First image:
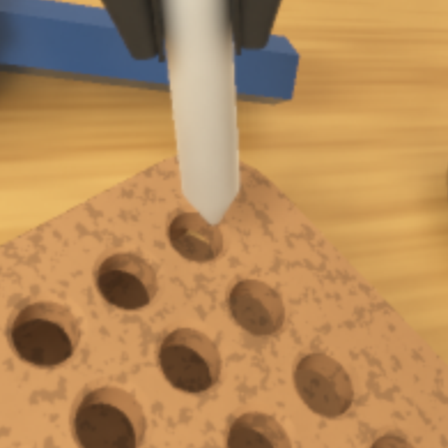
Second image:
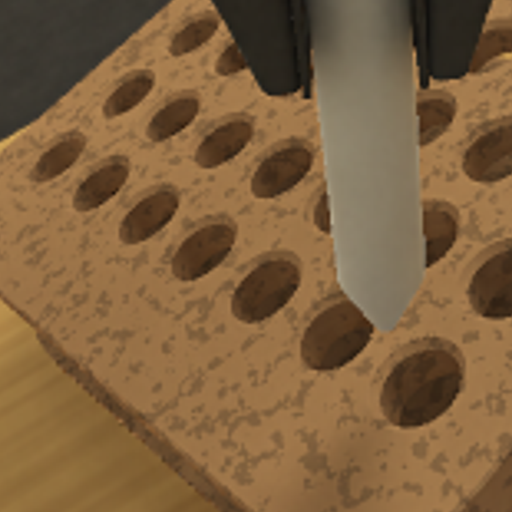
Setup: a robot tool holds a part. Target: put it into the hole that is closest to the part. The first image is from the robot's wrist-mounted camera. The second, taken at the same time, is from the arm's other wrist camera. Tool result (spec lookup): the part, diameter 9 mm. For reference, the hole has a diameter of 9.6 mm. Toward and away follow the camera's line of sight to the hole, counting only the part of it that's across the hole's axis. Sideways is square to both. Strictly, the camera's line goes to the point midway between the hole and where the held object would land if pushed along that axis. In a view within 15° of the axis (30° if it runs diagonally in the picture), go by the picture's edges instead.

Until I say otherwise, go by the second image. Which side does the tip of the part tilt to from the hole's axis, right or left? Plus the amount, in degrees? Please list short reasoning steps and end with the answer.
Tip at (385, 323)
30 mm back along its center line: (367, 108)
If it were straight, that would be at (248, 126)
The difference has a component of 106.0 px right
At about 10.95 px/mm, that's 106.0 / 10.95 = 9.7 mm
Its upper end leans asin(9.7 / 30) = 19° that way, so its tip points left
Answer: 19 deg left
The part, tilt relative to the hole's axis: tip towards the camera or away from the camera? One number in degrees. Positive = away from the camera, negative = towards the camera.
12
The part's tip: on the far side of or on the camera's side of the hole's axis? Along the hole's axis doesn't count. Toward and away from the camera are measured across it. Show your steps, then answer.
The second image: tip at (385, 323), hole at (416, 382)
The first image: tip at (213, 218), hole at (198, 232)
Let g be the gap along the axis, d the offset away from the second image's camera, and s the offset to the right in the second image
s ≈ 0.8 mm
In the second image it looks 6.7 mm out along the axis: 0.7 g + 0.72 d = 6.7
In the first image it looks 3.0 mm out along the axis: 0.64 g - 0.51 d - 0.58 s = 3.0
Solving: g = 7.2 mm, d = 2.3 mm
Answer: Far side
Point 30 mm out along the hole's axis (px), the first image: (262, 110)
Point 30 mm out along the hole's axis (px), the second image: (285, 195)
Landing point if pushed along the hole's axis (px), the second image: (414, 364)
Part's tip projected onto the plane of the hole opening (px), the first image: (199, 245)
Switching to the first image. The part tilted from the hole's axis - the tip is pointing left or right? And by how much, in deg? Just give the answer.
21 deg right
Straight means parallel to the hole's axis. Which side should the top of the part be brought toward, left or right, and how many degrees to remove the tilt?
Right, 21°
